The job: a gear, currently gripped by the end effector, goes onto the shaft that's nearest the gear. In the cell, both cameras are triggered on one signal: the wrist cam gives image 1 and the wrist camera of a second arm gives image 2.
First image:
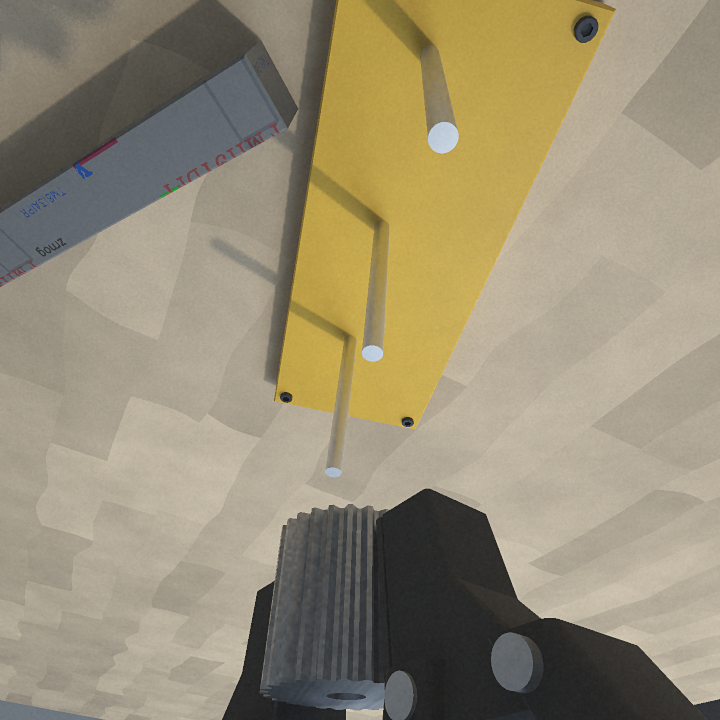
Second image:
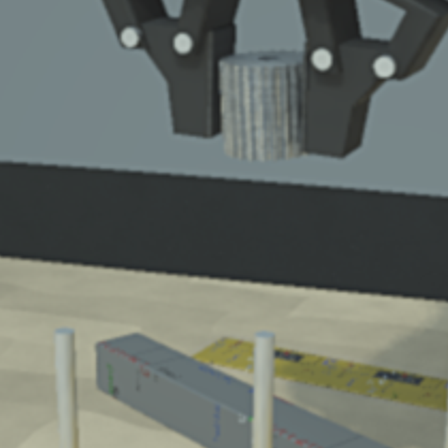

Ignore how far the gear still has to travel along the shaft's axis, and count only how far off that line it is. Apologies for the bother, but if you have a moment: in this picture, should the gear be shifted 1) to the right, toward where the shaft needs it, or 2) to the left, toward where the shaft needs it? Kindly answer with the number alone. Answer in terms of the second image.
2
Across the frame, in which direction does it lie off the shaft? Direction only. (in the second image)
right
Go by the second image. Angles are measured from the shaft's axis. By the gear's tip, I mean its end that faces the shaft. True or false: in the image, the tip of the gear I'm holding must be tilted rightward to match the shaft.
False
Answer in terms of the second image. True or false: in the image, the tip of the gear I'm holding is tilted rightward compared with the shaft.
True
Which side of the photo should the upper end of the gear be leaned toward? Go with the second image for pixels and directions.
The right.
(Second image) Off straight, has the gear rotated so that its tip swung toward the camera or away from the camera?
Away from the camera
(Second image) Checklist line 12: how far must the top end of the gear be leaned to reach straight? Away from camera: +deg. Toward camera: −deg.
4°
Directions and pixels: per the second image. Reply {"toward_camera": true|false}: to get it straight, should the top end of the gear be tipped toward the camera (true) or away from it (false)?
{"toward_camera": false}
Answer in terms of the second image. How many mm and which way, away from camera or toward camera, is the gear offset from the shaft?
1.3 mm away from the camera.
